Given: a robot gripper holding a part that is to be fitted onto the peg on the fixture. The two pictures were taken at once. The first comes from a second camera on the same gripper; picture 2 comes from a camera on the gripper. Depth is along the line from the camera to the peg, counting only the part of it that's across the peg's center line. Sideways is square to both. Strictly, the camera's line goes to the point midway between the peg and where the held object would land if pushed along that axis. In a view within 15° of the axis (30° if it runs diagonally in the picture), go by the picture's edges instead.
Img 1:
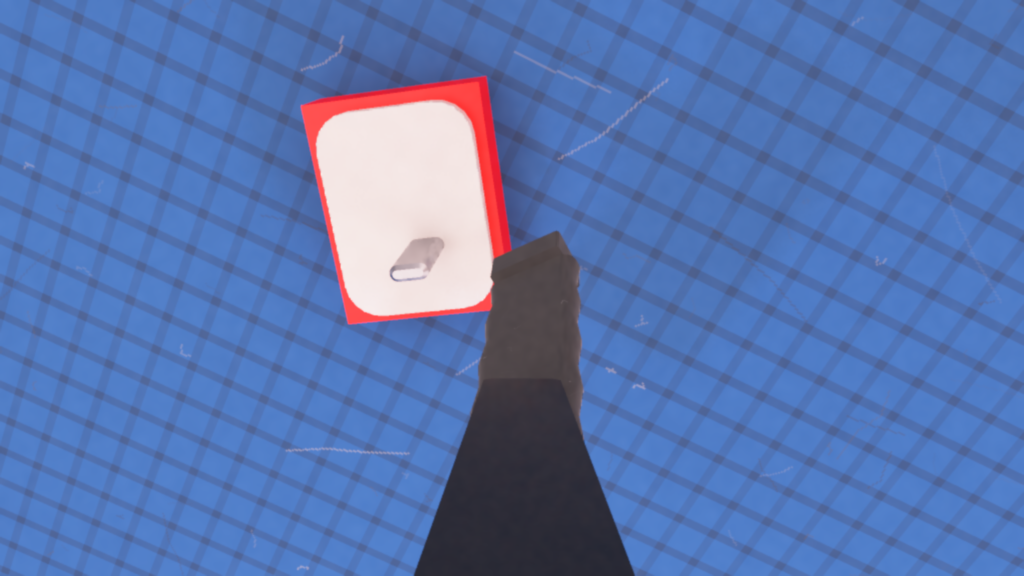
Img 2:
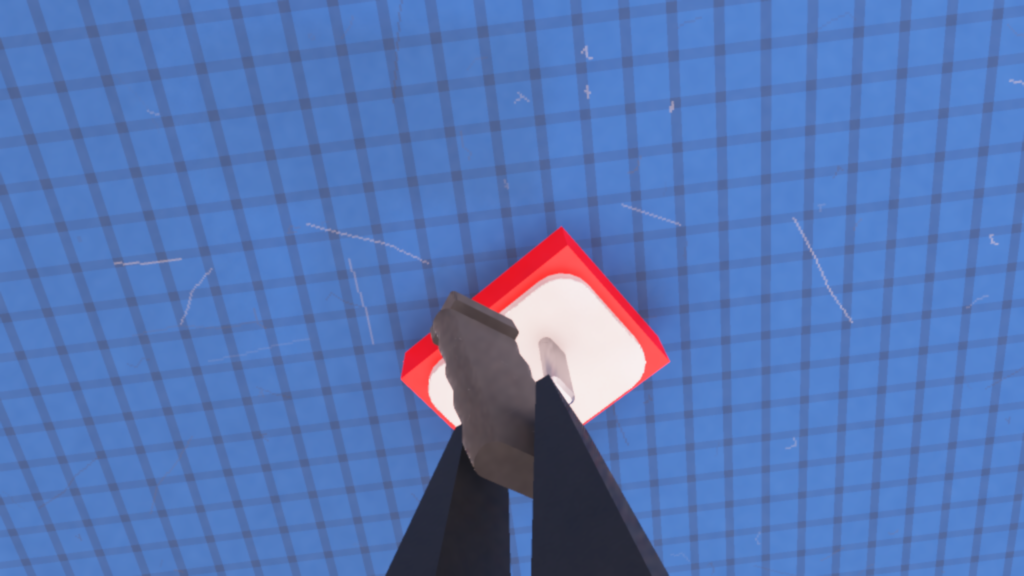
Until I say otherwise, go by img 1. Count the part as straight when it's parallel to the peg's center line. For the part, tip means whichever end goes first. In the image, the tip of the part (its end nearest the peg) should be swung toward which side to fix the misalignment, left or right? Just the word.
right
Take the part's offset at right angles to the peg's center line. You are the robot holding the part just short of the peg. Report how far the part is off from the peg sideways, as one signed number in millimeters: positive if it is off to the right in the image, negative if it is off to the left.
+27 mm
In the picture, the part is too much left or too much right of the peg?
Too much right
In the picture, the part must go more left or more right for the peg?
More left
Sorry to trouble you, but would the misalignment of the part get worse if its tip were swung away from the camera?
No
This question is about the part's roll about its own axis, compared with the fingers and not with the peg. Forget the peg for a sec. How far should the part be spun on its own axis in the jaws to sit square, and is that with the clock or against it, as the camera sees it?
27.3 degrees with the clock
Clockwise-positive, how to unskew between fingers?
+27.3°
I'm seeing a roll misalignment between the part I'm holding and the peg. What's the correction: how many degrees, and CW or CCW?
19.1° CW
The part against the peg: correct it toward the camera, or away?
away
